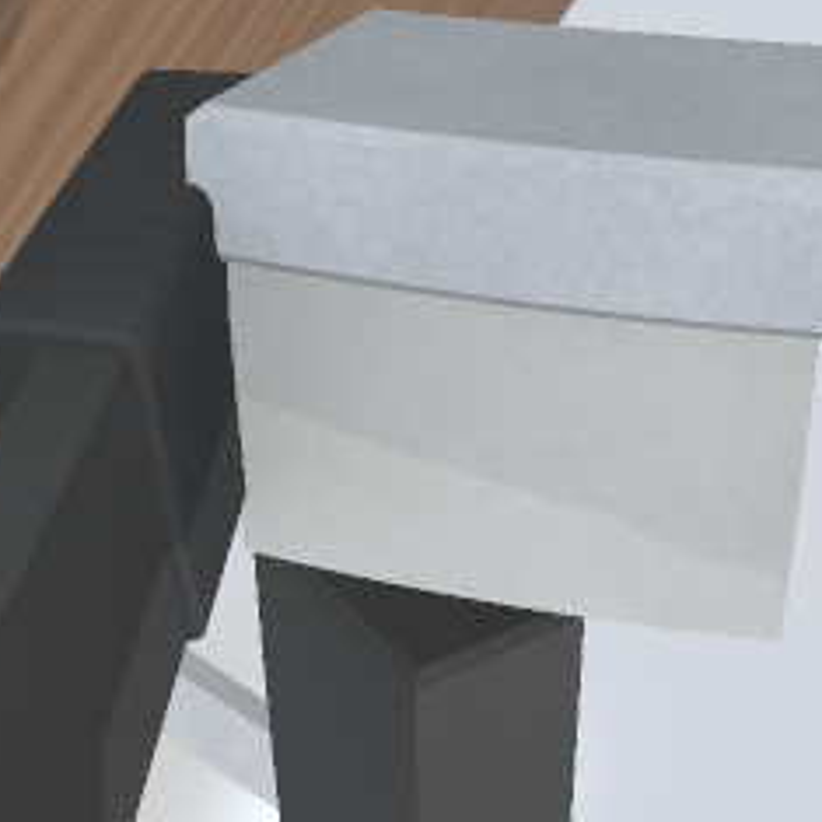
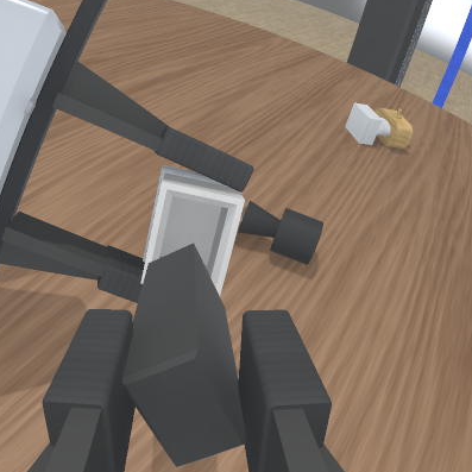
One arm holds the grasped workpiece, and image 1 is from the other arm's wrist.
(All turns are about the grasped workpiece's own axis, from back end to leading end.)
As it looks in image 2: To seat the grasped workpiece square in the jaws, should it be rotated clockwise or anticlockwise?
Clockwise
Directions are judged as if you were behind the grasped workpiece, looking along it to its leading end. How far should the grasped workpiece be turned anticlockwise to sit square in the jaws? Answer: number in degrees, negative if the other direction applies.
-25
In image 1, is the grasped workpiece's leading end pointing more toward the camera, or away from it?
Toward
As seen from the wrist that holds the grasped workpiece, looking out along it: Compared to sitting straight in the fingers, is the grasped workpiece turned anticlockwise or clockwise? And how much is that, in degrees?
25° anticlockwise
